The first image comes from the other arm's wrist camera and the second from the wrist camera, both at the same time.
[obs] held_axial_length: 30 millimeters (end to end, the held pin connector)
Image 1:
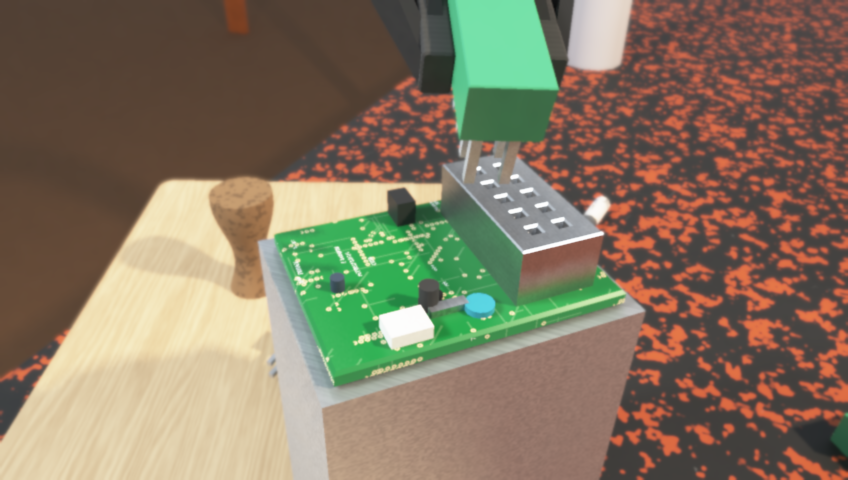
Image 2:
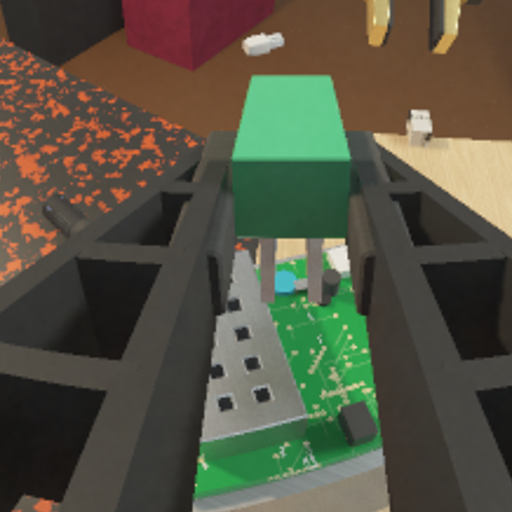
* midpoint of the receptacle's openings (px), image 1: [517, 195]
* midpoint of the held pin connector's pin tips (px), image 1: [477, 130]
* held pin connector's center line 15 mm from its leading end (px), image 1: [488, 79]
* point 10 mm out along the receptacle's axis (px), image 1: [521, 162]
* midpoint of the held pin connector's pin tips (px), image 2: [291, 247]
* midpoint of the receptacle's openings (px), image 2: [225, 336]
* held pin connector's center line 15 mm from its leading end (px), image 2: [291, 182]
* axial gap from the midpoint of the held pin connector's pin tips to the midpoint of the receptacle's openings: 23.8 mm
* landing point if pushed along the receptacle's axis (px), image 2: [286, 307]
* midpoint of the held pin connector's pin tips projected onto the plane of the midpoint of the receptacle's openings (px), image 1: [471, 214]

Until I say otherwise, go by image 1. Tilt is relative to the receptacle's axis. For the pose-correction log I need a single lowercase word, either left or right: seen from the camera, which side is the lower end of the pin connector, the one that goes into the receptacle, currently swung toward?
left

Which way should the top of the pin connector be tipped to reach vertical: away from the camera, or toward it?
away

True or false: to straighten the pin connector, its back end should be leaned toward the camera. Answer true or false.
false

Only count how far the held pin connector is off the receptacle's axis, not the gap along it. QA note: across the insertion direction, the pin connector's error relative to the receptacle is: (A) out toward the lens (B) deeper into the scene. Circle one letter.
A

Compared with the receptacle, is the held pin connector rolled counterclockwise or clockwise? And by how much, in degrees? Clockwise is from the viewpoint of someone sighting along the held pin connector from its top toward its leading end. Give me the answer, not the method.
18° clockwise

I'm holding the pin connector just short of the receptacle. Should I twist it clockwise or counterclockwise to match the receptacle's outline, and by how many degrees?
Counterclockwise, 18 degrees.

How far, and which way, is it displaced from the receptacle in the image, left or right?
11.5 mm left

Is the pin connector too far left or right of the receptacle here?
left
